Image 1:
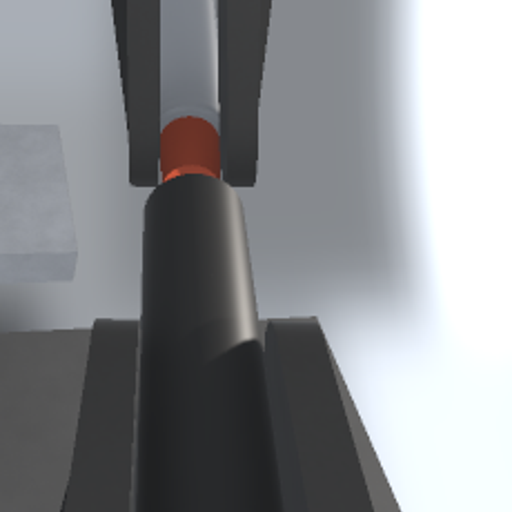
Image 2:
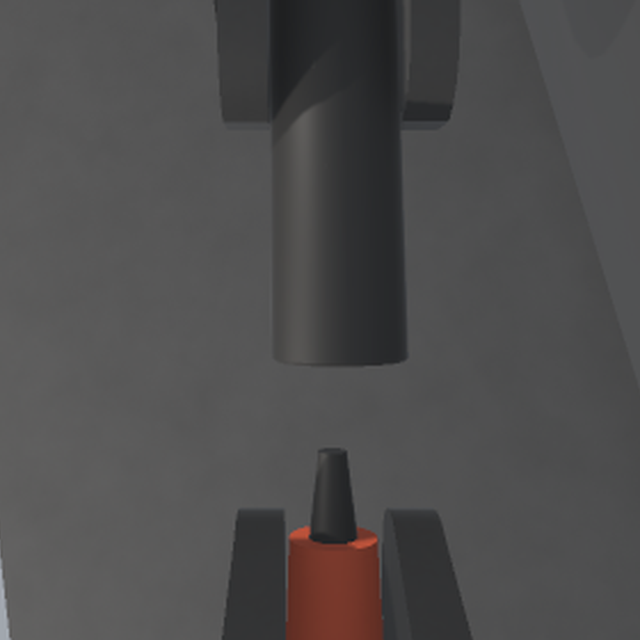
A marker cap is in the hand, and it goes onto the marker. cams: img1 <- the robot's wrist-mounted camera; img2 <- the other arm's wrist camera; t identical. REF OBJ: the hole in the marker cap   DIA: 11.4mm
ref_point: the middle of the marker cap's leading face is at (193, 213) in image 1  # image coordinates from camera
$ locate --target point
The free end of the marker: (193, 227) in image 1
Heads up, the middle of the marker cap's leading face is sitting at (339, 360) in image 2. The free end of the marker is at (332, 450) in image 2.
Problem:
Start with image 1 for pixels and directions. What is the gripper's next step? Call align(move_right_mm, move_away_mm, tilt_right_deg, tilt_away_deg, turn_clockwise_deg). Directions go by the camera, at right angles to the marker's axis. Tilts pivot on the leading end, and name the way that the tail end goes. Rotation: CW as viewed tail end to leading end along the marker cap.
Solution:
align(-0.2, 10.9, 0, 0, 0)
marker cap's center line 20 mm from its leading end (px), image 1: (200, 334)
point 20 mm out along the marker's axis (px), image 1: (197, 333)
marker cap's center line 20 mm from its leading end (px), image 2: (335, 155)
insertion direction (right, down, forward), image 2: [0.00, 0.99, -0.16]
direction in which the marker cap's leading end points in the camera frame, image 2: [0.01, 0.99, -0.17]
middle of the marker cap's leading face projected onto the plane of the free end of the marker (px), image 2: (341, 474)
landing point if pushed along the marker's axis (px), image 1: (191, 165)
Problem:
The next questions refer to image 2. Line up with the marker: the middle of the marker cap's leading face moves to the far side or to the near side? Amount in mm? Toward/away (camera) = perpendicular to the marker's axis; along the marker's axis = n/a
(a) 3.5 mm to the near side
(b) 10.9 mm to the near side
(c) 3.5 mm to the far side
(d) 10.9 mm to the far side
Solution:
d
